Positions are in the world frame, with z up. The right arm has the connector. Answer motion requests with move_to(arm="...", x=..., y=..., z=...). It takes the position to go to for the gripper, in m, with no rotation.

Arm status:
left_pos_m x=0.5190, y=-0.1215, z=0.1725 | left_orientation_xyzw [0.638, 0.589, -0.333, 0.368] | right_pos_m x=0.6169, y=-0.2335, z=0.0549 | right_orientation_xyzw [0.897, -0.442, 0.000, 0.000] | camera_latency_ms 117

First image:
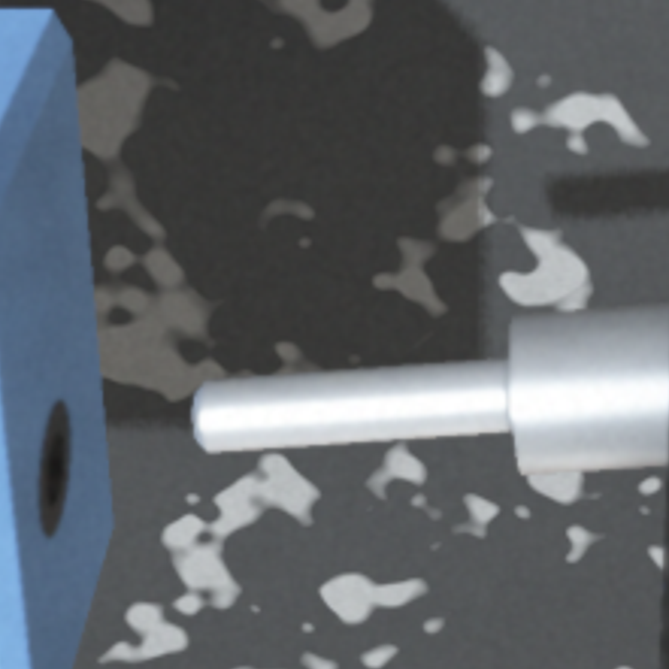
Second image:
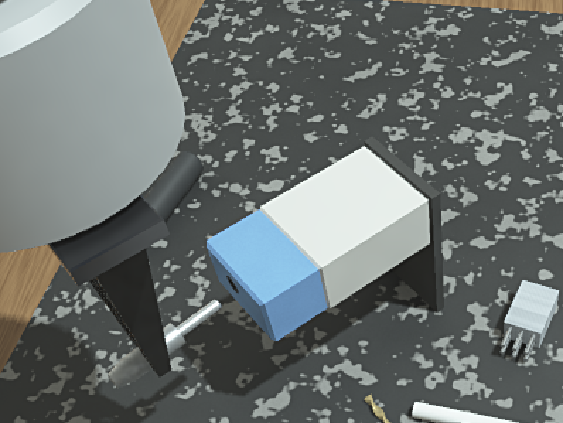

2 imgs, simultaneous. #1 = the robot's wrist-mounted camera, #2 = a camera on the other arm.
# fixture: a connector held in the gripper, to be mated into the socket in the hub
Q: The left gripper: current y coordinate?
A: -0.1215
